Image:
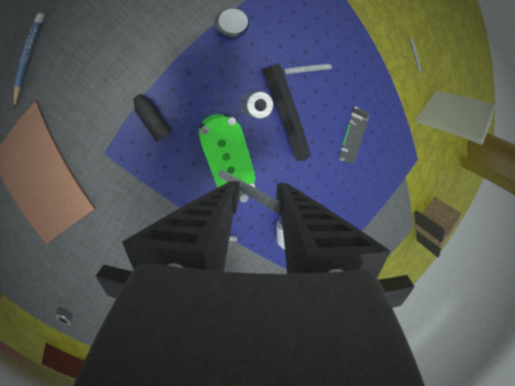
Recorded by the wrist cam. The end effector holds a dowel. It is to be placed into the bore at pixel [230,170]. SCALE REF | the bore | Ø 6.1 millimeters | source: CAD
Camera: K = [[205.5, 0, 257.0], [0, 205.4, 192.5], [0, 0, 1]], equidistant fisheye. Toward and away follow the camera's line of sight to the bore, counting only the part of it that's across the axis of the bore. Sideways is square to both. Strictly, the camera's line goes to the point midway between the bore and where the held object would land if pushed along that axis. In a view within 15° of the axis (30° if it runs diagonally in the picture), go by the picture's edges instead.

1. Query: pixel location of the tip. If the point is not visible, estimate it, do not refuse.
[222, 174]
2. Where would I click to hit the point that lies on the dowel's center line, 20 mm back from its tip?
[240, 184]
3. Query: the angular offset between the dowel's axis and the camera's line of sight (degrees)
36
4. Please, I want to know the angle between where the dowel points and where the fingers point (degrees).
41
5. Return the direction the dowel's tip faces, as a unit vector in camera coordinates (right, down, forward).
[-0.64, -0.37, 0.68]
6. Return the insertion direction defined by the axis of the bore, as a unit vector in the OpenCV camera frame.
[-0.31, -0.42, 0.85]
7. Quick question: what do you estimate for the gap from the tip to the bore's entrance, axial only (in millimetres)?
20
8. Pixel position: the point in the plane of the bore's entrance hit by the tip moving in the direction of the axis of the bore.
[217, 164]
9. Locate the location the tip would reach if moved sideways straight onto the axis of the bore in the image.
[236, 180]
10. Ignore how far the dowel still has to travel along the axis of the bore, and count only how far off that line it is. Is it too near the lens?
Yes
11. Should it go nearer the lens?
No
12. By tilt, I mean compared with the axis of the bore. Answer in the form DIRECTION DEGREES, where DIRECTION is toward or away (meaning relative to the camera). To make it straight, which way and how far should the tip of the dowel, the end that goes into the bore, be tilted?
away 10
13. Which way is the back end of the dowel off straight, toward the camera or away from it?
Away from the camera, by 10°.
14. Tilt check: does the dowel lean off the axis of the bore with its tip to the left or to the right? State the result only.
left
